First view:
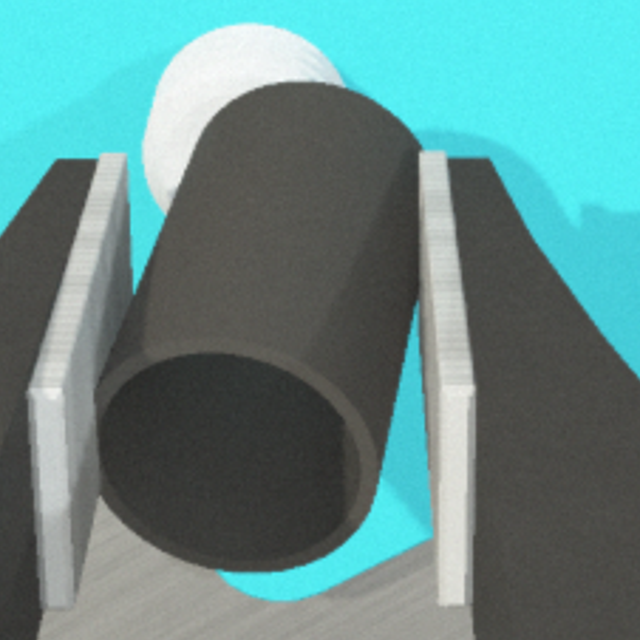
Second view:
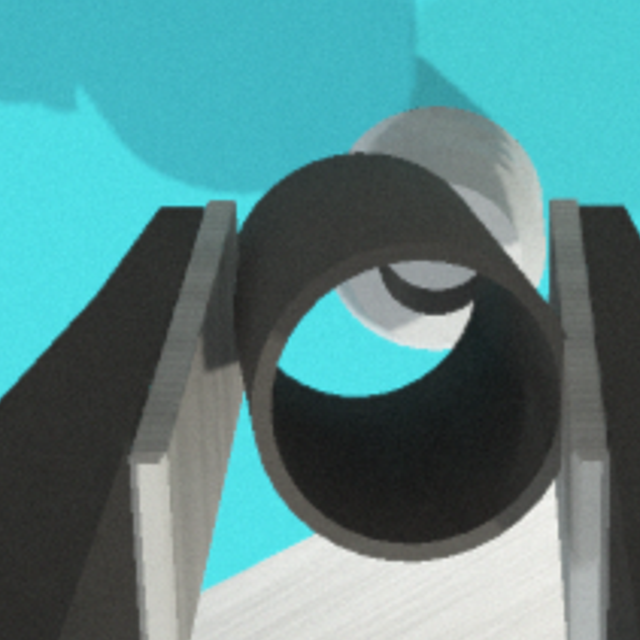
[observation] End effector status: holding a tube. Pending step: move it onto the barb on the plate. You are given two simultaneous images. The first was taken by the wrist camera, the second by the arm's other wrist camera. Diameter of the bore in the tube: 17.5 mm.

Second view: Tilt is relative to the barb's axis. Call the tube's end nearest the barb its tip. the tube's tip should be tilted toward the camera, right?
yes
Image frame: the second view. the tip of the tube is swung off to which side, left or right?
left
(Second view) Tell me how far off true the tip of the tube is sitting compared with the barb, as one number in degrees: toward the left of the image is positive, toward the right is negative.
8°
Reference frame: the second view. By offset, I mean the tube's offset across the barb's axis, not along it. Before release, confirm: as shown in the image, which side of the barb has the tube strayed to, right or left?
Left
